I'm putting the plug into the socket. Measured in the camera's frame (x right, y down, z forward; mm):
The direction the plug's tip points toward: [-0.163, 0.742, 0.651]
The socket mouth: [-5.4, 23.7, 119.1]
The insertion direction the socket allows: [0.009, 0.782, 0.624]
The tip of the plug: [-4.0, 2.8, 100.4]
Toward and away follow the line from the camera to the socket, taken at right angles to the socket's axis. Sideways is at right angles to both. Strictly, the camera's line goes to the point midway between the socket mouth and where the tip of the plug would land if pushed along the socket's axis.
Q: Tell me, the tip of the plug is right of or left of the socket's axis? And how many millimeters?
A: Right, 1 mm
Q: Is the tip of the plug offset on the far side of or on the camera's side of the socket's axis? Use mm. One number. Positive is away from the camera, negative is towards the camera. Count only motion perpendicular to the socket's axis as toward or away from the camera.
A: -2
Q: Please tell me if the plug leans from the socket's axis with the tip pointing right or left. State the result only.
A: Left
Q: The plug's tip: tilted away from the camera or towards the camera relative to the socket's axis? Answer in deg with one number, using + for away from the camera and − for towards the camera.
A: +3
